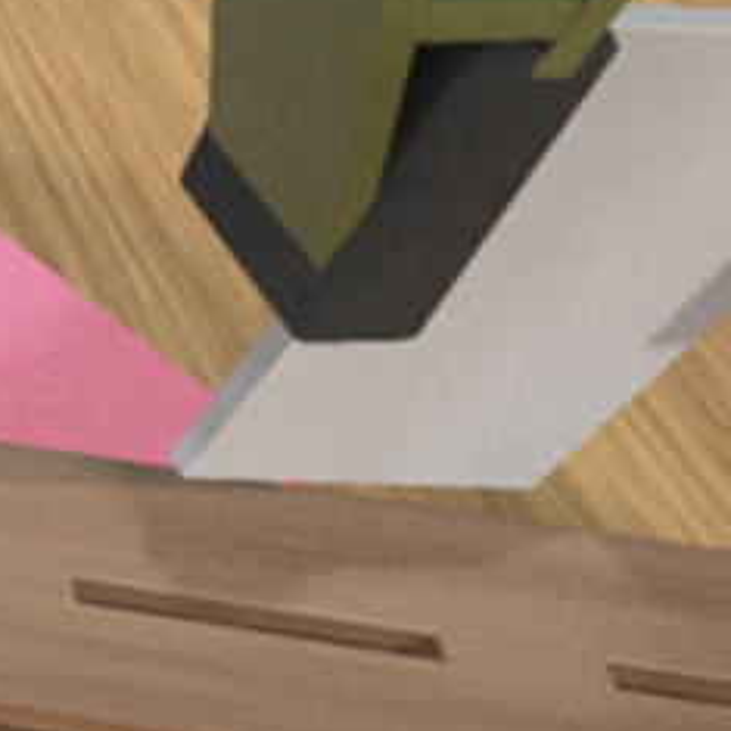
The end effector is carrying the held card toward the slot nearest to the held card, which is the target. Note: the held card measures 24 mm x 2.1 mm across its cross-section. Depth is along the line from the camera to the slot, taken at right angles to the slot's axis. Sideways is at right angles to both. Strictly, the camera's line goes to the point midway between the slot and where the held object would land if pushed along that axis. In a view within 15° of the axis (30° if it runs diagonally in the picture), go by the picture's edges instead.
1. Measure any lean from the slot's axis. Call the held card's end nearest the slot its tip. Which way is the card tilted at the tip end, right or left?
Left
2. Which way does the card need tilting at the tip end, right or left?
Right
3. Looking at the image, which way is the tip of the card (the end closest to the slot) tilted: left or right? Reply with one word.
left
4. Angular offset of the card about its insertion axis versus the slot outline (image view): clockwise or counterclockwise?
counterclockwise
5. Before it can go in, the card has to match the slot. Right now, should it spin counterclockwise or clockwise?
clockwise
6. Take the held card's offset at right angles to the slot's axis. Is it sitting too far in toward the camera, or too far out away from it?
Too far out away from it
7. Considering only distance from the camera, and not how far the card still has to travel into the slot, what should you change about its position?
Move it closer to the camera
